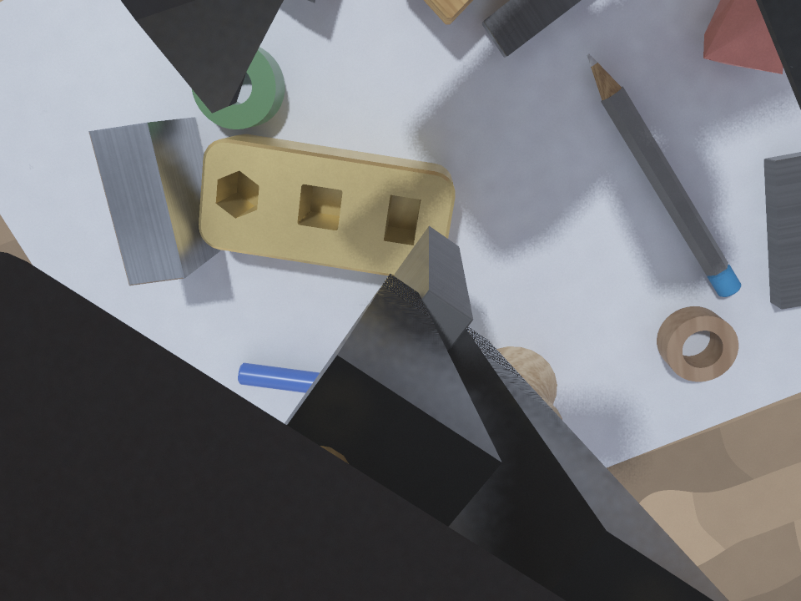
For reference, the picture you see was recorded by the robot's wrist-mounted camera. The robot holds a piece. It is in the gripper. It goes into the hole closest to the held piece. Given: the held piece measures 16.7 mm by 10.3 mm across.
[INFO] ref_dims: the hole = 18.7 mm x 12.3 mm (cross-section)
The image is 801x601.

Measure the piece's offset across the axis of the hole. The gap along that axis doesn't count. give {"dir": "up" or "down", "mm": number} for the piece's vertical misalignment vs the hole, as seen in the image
{"dir": "up", "mm": 3.9}
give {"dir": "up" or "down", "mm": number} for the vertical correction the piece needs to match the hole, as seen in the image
{"dir": "down", "mm": 3.9}
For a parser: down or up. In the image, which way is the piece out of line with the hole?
up
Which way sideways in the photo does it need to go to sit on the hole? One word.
left
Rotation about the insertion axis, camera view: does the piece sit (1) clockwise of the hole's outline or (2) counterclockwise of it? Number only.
1
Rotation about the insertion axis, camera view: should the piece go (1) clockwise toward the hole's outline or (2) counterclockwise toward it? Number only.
2
